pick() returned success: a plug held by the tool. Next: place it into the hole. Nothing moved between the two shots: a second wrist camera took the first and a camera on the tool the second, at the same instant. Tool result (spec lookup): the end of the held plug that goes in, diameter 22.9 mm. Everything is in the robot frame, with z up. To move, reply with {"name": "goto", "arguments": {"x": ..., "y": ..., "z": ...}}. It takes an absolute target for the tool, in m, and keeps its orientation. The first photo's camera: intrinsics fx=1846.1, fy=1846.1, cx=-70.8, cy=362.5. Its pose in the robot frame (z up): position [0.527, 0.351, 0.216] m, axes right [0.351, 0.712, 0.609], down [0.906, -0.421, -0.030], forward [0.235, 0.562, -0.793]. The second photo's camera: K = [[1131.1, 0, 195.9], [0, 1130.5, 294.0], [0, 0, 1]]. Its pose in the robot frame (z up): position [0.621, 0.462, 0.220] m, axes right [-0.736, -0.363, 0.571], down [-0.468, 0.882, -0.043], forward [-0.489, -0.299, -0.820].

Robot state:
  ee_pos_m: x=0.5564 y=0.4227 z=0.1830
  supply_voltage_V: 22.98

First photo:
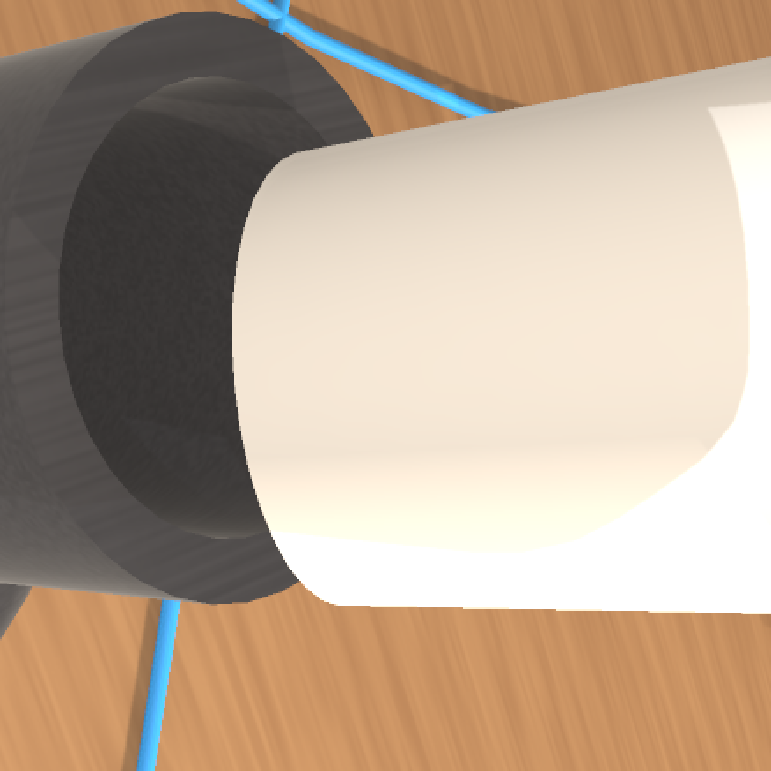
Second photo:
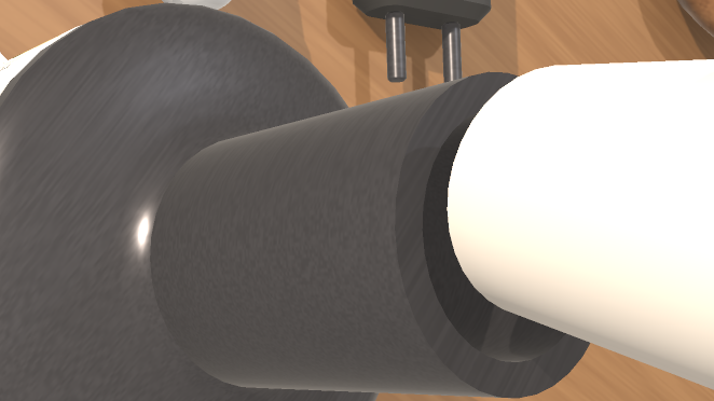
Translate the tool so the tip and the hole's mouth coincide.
{"name": "goto", "arguments": {"x": 0.5530, "y": 0.4242, "z": 0.1766}}
